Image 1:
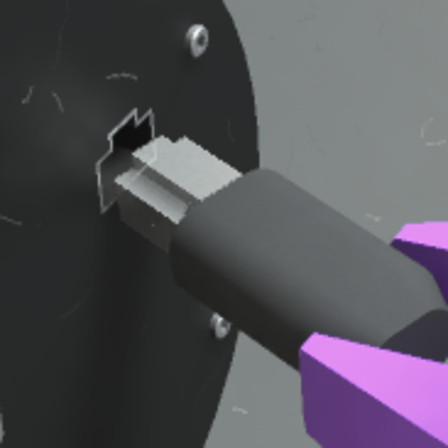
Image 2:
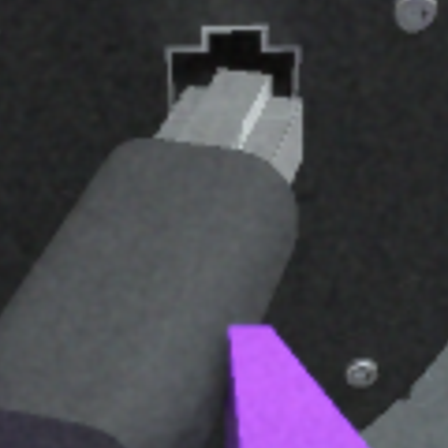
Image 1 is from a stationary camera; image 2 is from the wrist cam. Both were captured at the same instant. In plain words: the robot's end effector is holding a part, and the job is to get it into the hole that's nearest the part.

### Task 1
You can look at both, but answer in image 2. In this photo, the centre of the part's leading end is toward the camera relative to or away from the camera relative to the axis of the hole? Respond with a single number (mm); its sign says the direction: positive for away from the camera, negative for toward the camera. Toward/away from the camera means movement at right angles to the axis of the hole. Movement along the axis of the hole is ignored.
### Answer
3
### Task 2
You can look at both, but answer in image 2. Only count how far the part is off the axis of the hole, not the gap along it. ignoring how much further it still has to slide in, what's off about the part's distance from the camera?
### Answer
it's too far
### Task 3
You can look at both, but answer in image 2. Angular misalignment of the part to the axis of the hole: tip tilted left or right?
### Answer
Right
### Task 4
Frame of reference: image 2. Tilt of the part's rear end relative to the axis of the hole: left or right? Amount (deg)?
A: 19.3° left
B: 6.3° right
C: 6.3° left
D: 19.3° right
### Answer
A
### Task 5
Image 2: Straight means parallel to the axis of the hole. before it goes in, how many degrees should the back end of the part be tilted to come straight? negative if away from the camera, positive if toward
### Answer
-4.6°
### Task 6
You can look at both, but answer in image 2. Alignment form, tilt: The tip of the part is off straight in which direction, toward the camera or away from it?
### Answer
The tip is off straight by 4.6° away from the camera.
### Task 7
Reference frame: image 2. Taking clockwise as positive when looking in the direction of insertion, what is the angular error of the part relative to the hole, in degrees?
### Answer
-3.1°
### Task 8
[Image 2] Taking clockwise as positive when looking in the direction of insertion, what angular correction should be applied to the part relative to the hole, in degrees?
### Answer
3.1°
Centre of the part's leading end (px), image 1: x=152, y=177
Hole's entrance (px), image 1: x=126, y=160
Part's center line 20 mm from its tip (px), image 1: x=251, y=245
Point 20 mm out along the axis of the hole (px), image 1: x=262, y=204
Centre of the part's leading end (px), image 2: x=246, y=122
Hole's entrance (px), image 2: x=232, y=83
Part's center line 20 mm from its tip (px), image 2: x=183, y=235
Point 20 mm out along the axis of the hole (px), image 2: x=245, y=206
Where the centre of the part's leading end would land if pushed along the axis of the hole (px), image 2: x=244, y=106
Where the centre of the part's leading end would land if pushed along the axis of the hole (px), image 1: x=133, y=171
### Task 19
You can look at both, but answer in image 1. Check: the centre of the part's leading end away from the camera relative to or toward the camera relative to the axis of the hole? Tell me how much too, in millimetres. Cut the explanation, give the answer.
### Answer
3 mm away
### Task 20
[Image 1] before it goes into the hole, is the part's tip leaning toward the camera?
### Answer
no
